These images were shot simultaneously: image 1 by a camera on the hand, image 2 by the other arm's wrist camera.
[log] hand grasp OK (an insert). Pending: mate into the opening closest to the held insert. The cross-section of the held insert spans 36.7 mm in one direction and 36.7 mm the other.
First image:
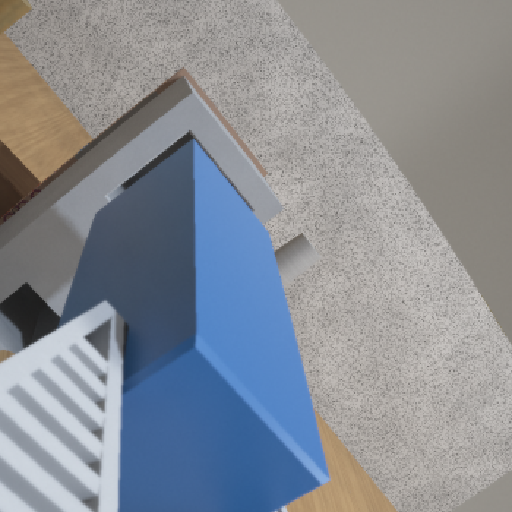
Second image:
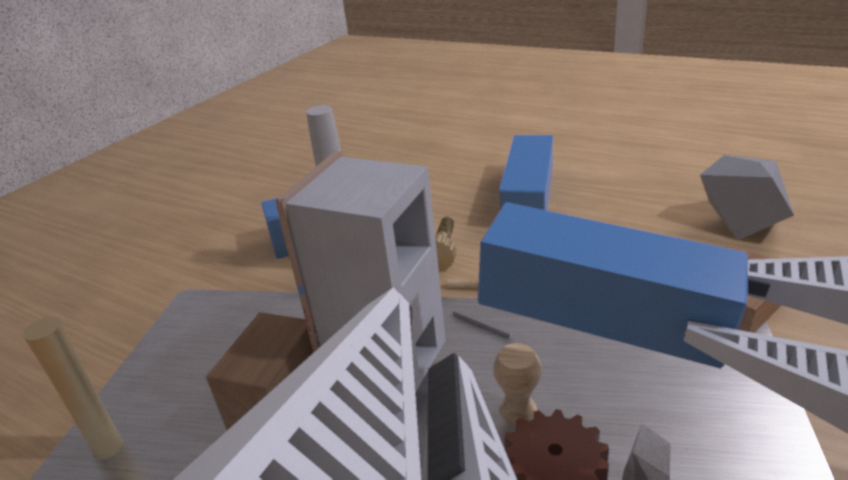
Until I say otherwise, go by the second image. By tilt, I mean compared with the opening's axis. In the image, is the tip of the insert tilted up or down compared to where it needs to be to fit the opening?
up
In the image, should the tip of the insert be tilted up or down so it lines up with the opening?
down
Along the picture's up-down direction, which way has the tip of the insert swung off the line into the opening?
Upward
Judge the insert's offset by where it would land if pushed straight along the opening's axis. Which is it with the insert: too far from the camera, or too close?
Too close to the camera, 7.9 mm.
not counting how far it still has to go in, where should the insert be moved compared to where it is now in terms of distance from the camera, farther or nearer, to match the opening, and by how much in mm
farther, 7.9 mm
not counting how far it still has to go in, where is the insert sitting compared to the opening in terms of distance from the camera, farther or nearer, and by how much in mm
nearer, 7.9 mm
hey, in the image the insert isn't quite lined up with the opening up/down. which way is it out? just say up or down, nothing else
down
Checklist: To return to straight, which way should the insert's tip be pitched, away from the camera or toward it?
The tip should be pitched 3° away from the camera.
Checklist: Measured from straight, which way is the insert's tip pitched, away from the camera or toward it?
The tip is pitched 3° toward the camera.
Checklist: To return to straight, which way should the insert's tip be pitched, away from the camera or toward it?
The tip should be pitched 3° away from the camera.
